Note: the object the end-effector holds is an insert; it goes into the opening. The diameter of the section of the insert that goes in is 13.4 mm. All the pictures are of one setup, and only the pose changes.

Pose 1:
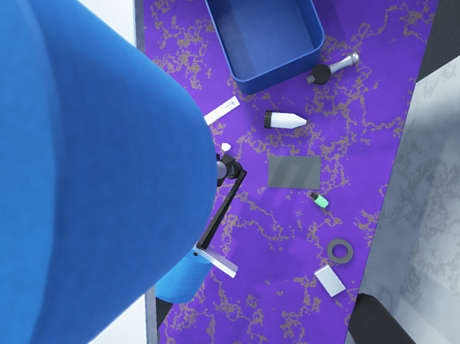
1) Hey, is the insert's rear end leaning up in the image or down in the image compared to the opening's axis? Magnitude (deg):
0 degrees

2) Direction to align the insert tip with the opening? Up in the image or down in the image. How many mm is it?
0.0 mm

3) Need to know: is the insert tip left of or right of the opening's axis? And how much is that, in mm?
0.0 mm
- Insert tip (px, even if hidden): [228, 170]

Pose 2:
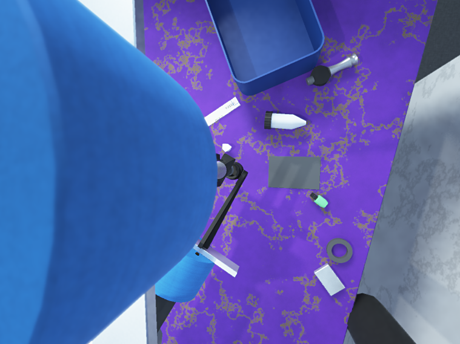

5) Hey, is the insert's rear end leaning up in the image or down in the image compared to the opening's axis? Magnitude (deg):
0 degrees

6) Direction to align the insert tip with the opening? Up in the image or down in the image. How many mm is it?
Down, 1.2 mm

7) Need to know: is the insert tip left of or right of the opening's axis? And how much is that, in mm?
Left, 1.1 mm
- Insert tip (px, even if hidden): [228, 169]

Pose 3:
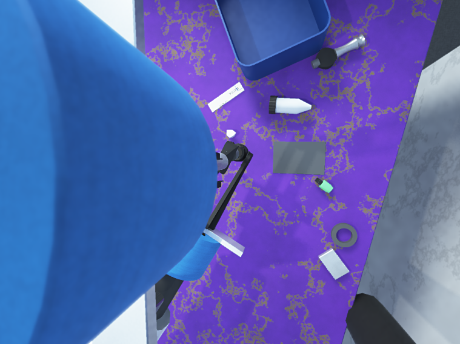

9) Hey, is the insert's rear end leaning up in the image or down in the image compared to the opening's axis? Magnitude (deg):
Down, 13 degrees

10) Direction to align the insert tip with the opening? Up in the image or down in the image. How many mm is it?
Up, 1.8 mm

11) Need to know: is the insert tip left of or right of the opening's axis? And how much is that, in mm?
Right, 0.1 mm
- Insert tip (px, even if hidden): [233, 153]

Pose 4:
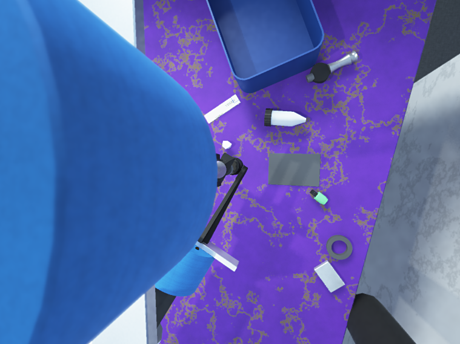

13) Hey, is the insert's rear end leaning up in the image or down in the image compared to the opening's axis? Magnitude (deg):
Down, 1 degree

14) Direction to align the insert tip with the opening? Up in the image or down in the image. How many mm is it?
Up, 3.6 mm

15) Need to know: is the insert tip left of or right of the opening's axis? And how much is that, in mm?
Left, 1.0 mm
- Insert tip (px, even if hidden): [227, 169]

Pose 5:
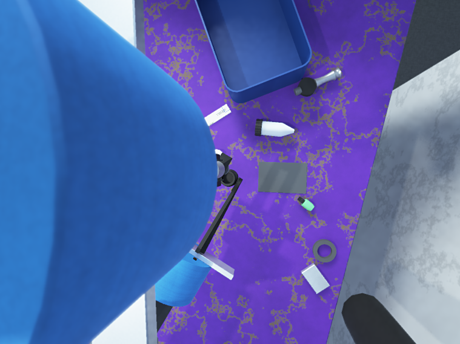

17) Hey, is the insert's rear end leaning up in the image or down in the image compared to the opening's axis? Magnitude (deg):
Down, 1 degree

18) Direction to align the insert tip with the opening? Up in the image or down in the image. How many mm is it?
Down, 11.8 mm

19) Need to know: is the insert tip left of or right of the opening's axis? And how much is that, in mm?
Left, 0.7 mm
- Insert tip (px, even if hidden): [223, 168]

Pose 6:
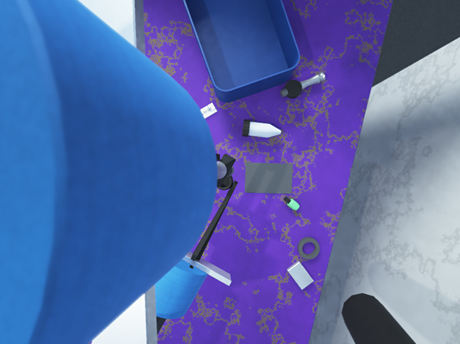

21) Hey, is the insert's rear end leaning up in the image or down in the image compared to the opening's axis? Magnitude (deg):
Up, 1 degree

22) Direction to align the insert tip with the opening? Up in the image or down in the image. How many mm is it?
Down, 14.1 mm

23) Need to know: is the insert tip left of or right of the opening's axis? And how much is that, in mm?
Right, 6.0 mm
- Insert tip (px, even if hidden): [228, 170]

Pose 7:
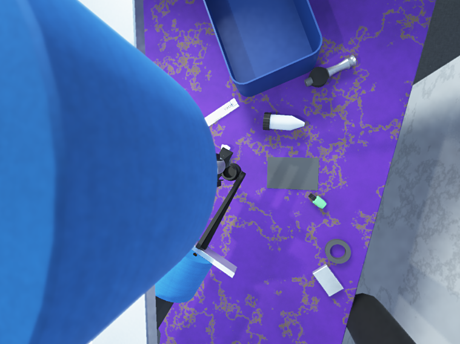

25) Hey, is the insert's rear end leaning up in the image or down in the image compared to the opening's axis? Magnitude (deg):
Down, 7 degrees

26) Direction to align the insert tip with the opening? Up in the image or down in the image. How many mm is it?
Down, 11.9 mm

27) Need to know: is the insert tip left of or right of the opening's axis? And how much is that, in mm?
Left, 1.1 mm
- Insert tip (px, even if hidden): [225, 161]

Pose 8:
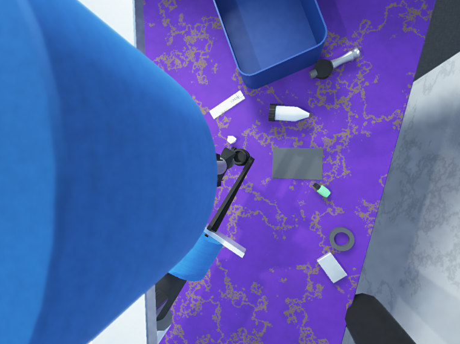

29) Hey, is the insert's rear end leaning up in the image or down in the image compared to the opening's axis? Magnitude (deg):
Down, 7 degrees

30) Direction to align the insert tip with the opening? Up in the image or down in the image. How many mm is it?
Up, 7.2 mm

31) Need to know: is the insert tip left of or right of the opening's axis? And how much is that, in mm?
Left, 5.9 mm
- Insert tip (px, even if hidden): [229, 162]
